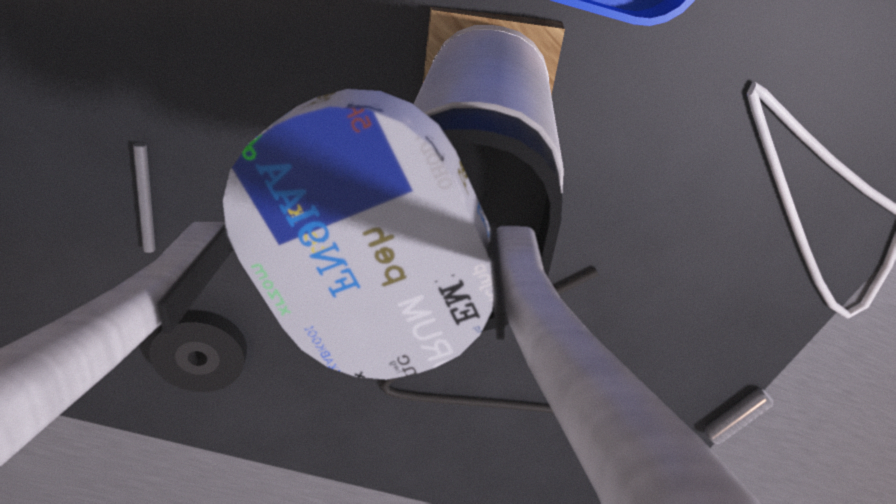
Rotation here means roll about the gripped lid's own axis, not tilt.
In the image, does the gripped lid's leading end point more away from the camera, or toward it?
Away

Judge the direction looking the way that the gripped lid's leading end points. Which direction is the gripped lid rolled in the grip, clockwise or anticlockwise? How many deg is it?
Anticlockwise, 25°

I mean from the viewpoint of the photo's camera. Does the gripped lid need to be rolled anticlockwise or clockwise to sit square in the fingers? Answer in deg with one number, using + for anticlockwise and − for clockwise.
-25

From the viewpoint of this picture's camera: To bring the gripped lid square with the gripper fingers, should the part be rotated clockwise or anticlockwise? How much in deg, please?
Clockwise, 25°

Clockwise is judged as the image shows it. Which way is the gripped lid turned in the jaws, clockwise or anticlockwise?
Anticlockwise
